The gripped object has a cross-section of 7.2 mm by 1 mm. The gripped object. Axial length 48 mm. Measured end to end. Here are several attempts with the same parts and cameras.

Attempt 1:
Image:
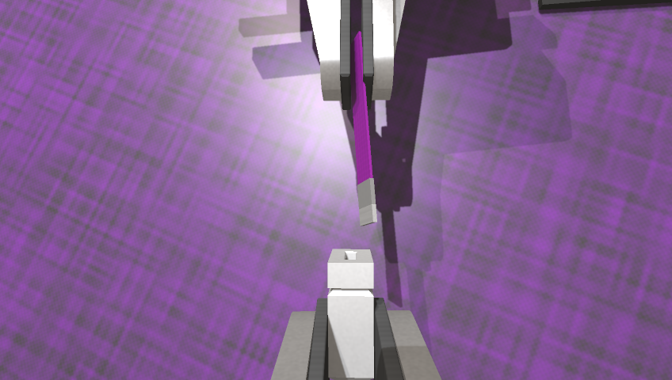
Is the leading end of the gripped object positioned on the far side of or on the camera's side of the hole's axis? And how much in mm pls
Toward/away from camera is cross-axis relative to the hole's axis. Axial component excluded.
Far side, 4.6 mm

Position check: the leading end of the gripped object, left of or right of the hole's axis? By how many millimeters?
Right, 3.9 mm

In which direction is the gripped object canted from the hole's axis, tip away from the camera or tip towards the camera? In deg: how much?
Towards, 12°

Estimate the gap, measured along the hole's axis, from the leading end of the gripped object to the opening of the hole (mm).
6.4 mm

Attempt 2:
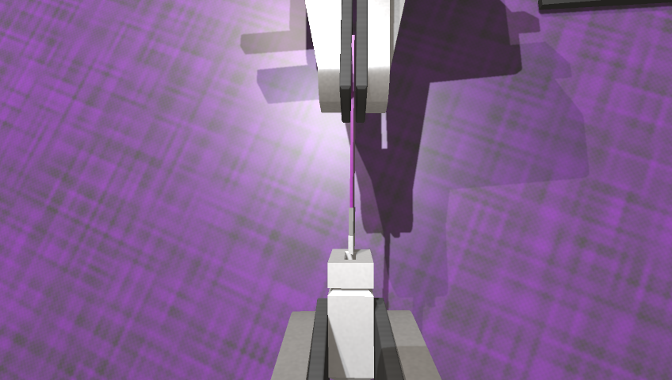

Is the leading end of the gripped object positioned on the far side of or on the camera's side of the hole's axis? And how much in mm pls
Far side, 3.1 mm

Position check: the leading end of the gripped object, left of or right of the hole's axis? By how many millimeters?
Right, 0.2 mm

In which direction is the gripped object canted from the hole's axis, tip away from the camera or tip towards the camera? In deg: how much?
Towards, 1°

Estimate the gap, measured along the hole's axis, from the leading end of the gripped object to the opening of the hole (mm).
0.2 mm
